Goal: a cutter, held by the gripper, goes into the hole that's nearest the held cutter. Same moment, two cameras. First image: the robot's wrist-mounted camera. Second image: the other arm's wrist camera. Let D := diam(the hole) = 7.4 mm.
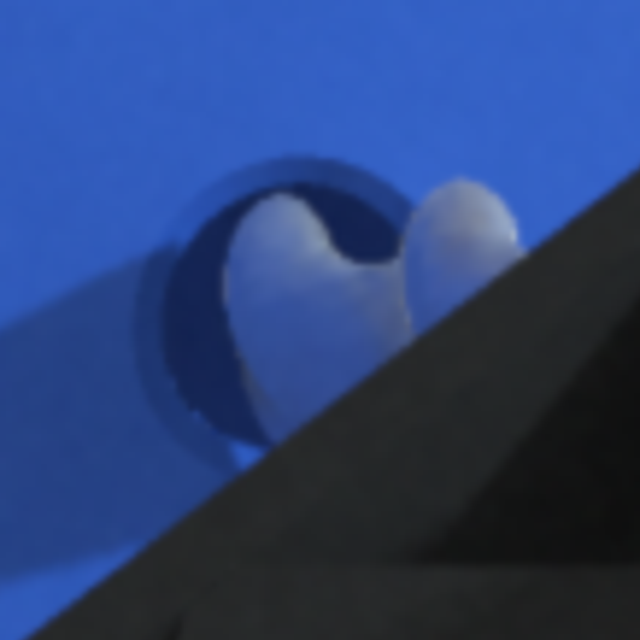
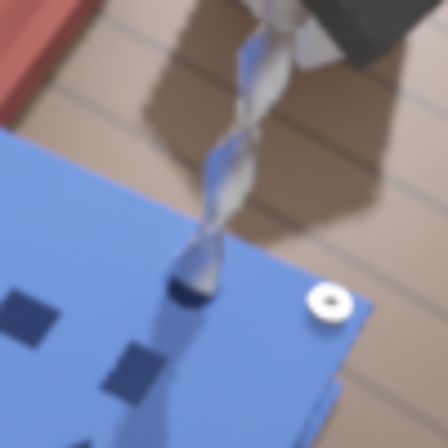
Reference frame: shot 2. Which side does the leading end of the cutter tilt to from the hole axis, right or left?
left
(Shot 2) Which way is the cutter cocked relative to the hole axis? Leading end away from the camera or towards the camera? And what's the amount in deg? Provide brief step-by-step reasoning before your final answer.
If it were straight, the cutter would be seen about 42° from end-on
It's seen about 54° from end-on
Its back end leans 54 - 42 = 12° away from the camera, so its leading end points towards the camera
Final answer: 12° towards
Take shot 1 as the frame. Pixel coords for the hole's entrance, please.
(294, 319)
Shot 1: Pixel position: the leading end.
(292, 325)
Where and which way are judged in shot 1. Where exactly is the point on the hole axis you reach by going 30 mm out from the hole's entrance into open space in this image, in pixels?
(328, 428)
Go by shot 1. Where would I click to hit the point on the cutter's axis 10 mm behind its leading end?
(384, 328)
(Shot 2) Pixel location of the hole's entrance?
(191, 286)
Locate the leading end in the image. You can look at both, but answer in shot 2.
(192, 280)
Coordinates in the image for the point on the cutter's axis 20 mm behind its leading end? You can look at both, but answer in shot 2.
(229, 171)
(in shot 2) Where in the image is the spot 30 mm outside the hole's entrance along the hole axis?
(229, 146)
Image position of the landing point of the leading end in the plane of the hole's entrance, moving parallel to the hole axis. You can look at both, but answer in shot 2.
(191, 287)
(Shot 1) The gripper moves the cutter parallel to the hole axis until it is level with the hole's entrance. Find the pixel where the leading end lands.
(290, 320)
